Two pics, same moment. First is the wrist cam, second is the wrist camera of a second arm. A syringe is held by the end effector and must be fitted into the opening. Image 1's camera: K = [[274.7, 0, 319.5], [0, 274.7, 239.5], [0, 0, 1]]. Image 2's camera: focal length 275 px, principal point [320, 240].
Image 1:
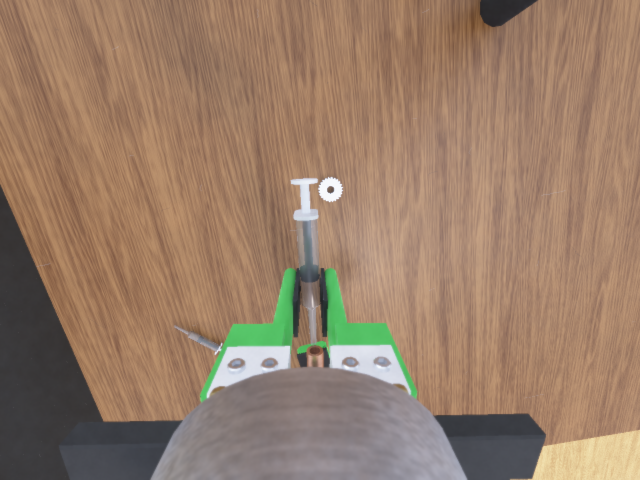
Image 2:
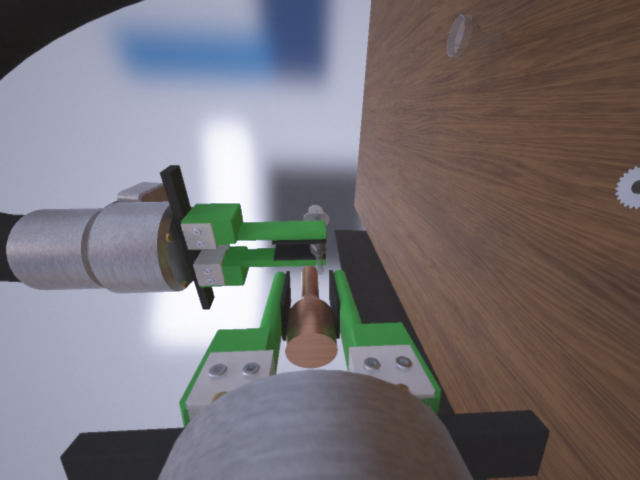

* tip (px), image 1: [313, 343]
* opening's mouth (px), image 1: [314, 350]
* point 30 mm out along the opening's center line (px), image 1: [313, 298]
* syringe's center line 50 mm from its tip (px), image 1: [308, 255]
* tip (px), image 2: [320, 272]
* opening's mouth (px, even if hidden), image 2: [309, 272]
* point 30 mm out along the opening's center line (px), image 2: [309, 244]
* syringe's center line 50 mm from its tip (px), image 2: [317, 231]
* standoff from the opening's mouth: 0.2 mm
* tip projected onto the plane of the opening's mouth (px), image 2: [320, 272]
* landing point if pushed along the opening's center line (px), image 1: [313, 343]

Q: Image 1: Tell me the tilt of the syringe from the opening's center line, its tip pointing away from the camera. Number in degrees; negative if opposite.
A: 0

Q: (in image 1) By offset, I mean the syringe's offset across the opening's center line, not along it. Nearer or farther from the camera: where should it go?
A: nearer

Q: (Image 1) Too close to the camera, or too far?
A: Too far.

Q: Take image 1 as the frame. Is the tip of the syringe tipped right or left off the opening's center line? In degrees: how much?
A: right, 1°

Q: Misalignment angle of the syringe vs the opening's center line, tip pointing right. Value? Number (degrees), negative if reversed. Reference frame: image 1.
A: +1

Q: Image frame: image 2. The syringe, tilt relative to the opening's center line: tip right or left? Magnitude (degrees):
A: 0°

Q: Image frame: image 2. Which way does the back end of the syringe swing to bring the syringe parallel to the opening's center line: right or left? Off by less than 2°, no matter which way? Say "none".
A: none
